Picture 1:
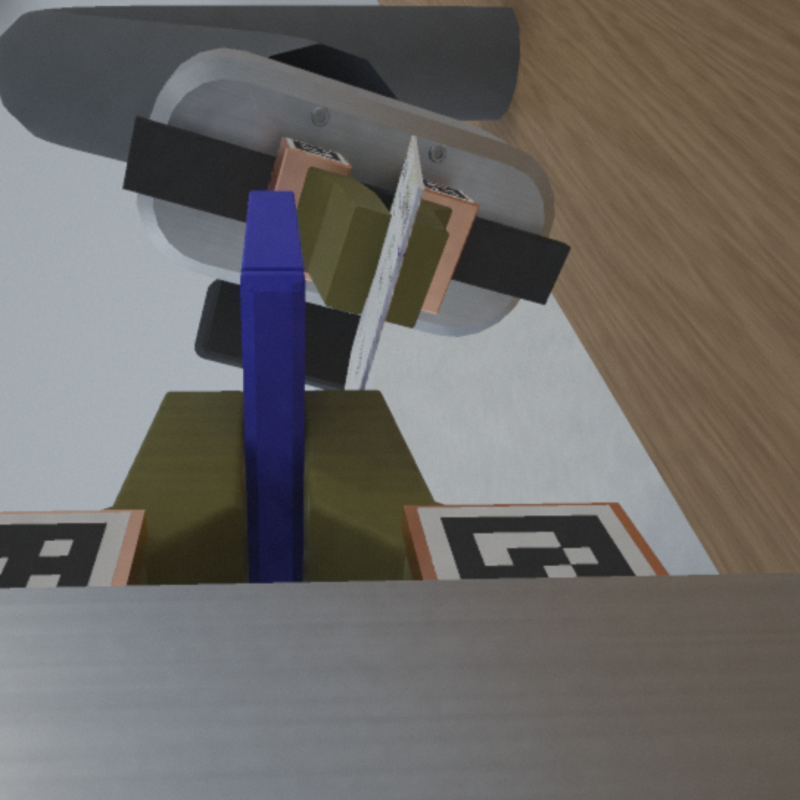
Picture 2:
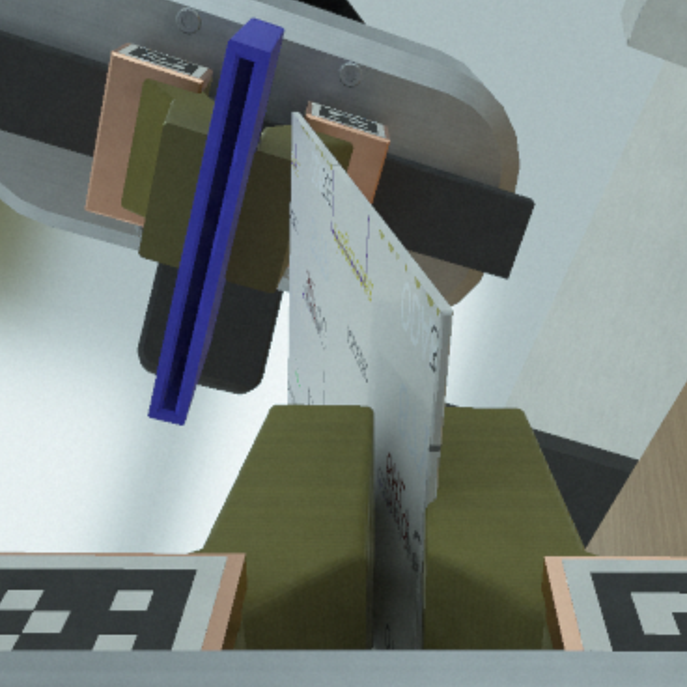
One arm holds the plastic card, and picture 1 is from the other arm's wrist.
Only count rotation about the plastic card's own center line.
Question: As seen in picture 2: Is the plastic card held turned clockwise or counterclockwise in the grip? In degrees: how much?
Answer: Clockwise, 3°
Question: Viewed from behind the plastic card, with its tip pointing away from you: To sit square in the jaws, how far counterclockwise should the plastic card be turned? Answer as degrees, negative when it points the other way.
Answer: 3
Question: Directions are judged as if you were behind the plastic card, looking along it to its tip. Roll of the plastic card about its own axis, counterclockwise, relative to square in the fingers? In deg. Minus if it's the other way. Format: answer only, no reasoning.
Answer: -3
